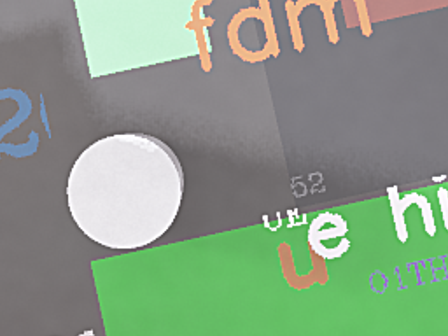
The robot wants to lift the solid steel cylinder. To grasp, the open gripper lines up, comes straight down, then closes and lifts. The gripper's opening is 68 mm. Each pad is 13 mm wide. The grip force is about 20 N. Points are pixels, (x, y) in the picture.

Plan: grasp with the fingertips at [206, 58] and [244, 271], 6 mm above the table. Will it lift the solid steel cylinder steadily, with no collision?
No
